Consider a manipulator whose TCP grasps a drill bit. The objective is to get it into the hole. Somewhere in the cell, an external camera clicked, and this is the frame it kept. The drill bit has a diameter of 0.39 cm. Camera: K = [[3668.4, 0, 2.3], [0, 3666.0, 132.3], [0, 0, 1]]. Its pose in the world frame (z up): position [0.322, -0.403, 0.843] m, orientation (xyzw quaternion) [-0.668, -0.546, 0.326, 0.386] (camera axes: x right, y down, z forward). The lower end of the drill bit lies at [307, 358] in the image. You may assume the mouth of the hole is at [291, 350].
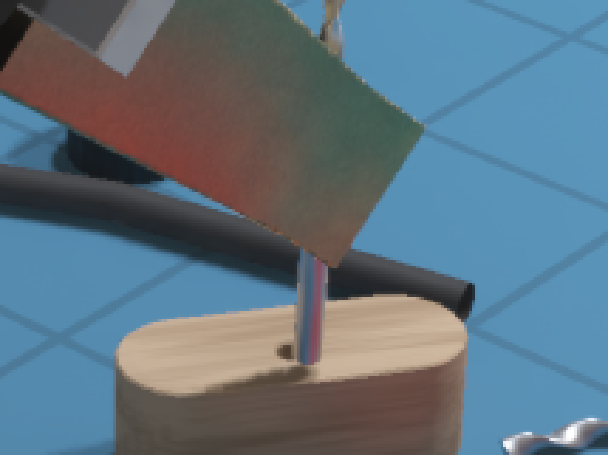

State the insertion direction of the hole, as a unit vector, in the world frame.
[0.00, 0.00, -1.00]

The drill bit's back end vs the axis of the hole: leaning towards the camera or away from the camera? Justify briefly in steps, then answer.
If it were straight, the drill bit would be seen about 57° from end-on
It's seen about 56° from end-on
Its back end leans 57 - 56 = 1° towards the camera, so its bottom points away from the camera
Final answer: towards

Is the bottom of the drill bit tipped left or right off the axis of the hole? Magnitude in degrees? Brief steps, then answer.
Bottom at [307, 358]
50 mm back along its center line: [329, 36]
If it were straight, that would be at [317, 30]
The difference has a component of 12.2 px right
At about 7.84 px/mm, that's 12.2 / 7.84 = 1.6 mm
Its back end leans asin(1.6 / 50) = 2° that way, so its bottom points left
Final answer: left, 2°

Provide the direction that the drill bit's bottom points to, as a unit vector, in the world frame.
[-0.04, -0.02, -1.00]

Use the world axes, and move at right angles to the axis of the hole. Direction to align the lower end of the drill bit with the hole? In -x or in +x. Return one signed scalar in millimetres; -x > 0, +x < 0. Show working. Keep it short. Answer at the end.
Move right ≈ -2.1 mm, along [0.28, 0.96, 0.00]
Move away from the camera ≈ 4.6 mm, along [-0.96, 0.28, 0.00]
x: -2.1 × 0.28 + 4.6 × -0.96 = -5.0 mm
Final answer: 5.0

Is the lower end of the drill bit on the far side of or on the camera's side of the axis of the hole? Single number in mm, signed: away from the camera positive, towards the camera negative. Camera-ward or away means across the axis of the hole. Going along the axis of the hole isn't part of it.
-4.6

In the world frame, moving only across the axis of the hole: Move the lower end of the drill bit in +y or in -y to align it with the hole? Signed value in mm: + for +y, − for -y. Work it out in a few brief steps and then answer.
Move right ≈ -2.1 mm, along [0.28, 0.96, 0.00]
Move away from the camera ≈ 4.6 mm, along [-0.96, 0.28, 0.00]
y: -2.1 × 0.96 + 4.6 × 0.28 = -0.7 mm
Final answer: -0.7
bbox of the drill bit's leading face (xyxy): [292, 350, 321, 366]
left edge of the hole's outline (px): [275, 349]
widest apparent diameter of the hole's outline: 31 px
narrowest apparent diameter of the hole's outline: 17 px
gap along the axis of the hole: 1.8 mm
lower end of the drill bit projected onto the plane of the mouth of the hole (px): [306, 369]
